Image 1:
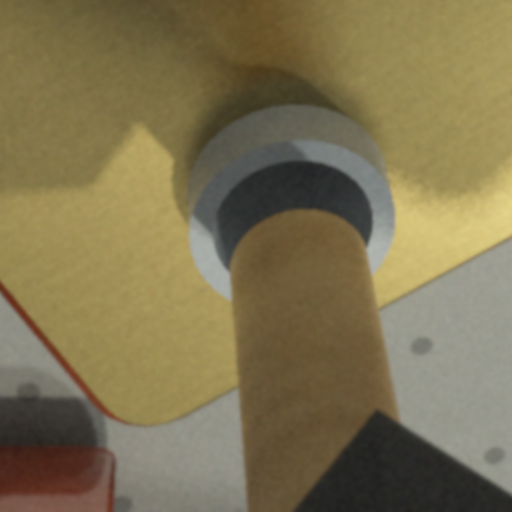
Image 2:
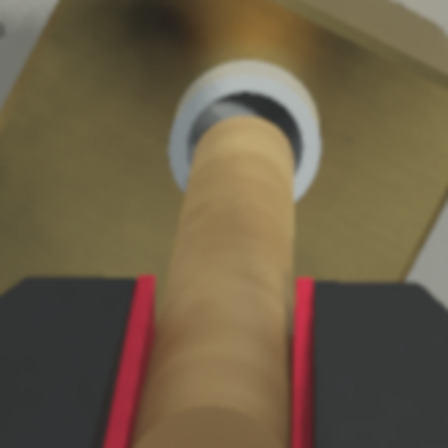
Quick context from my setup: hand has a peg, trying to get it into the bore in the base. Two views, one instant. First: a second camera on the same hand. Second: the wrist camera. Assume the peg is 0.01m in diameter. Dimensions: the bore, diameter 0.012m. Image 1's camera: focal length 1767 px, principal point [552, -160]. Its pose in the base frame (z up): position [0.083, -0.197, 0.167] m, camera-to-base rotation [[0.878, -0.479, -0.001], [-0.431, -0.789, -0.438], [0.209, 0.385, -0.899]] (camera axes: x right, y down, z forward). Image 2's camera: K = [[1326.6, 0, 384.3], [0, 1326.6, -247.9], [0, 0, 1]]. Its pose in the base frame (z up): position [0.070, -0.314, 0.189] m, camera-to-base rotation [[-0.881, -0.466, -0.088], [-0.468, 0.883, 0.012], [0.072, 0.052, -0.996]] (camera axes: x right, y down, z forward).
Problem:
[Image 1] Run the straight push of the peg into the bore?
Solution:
Yes. It's lined up and straight, so push it straight in.
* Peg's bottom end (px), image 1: [299, 268]
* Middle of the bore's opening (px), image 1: [293, 228]
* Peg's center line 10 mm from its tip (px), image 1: [311, 356]
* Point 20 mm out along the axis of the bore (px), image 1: [317, 408]
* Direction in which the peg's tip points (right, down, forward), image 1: [-0.21, -0.38, 0.90]
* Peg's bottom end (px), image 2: [243, 165]
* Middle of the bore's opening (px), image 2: [245, 148]
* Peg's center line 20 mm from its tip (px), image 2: [233, 252]
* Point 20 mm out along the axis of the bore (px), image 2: [237, 228]
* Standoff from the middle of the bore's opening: 4.9 mm
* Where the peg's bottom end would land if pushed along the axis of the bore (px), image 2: [244, 148]
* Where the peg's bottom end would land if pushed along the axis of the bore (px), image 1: [294, 228]
